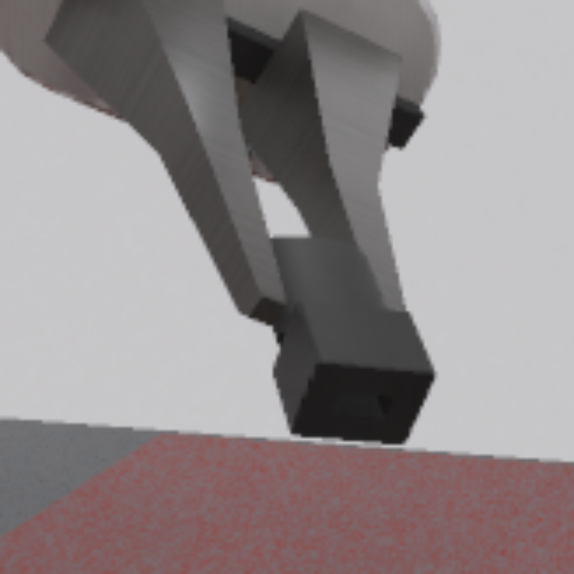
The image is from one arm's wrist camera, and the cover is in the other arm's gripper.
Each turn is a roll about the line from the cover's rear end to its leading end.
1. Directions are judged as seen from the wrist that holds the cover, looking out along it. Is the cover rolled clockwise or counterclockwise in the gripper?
clockwise
